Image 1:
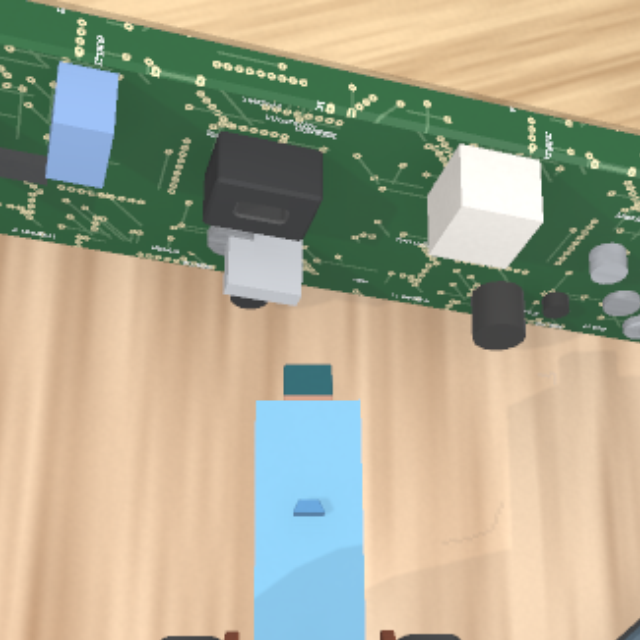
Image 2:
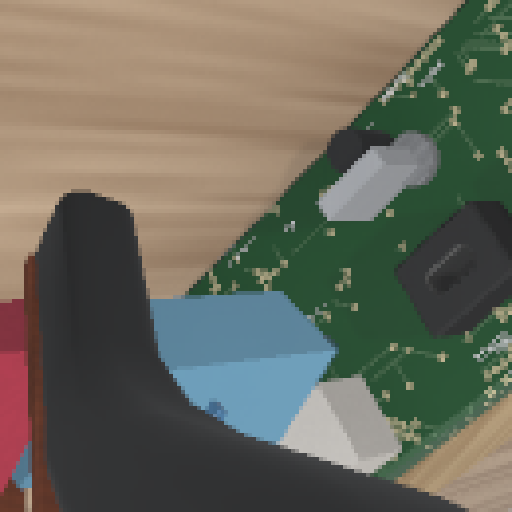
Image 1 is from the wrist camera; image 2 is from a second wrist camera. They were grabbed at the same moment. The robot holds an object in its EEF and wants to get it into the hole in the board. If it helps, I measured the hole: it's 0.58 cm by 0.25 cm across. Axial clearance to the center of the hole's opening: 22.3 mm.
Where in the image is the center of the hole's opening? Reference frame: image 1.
(261, 213)

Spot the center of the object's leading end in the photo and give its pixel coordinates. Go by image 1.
(307, 367)

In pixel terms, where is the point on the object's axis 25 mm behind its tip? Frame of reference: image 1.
(309, 596)

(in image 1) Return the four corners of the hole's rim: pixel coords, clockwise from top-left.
(239, 202), (288, 211), (283, 223), (234, 214)

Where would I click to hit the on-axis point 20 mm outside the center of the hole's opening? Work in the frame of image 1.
(256, 368)

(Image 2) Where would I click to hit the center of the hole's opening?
(450, 270)

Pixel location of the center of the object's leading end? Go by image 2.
(321, 362)

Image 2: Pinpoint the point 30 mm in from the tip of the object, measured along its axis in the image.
(53, 395)

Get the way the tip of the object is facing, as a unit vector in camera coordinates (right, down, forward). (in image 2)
[0.82, 0.00, 0.58]

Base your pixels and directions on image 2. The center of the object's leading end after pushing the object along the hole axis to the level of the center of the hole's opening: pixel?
(453, 341)

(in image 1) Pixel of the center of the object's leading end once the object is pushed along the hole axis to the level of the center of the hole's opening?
(310, 188)

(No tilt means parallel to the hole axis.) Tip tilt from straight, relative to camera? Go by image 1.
2° toward the camera.

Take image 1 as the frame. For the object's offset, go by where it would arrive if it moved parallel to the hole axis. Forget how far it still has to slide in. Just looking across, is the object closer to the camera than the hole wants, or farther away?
closer

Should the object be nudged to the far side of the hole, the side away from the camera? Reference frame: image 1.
Yes

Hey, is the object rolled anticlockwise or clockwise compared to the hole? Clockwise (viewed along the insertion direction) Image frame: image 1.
anticlockwise

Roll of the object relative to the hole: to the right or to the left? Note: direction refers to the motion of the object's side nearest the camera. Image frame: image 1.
left

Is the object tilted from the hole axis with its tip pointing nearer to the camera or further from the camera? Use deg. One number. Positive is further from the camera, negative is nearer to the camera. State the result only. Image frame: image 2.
-2

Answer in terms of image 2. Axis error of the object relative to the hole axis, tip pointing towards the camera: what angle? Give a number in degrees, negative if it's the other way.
2
